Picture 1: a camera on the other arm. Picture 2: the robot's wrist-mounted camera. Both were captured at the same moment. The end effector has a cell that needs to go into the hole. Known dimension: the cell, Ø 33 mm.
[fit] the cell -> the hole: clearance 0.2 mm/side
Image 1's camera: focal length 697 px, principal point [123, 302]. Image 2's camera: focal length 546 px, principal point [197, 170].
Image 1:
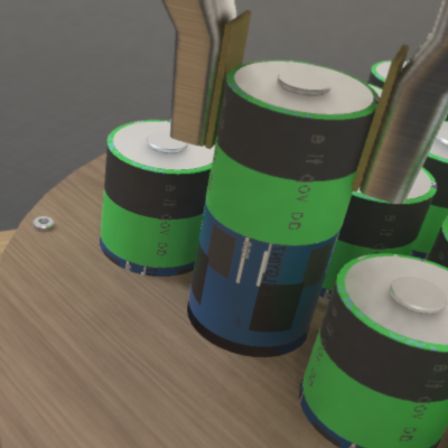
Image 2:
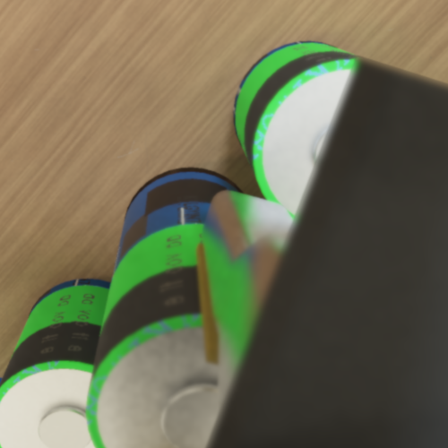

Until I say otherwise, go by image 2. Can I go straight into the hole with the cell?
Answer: Yes. It's lined up and straight, so push it straight in.
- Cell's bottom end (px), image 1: [249, 306]
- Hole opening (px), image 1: [247, 315]
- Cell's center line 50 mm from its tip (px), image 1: [291, 133]
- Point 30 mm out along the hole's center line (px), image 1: [271, 221]
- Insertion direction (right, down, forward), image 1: [-0.08, 0.79, 0.61]
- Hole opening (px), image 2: [189, 229]
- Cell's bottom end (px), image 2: [189, 234]
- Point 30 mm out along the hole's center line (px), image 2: [193, 291]
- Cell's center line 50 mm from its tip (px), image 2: [198, 365]
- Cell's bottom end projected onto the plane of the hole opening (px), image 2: [189, 229]
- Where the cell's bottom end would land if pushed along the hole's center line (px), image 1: [247, 315]
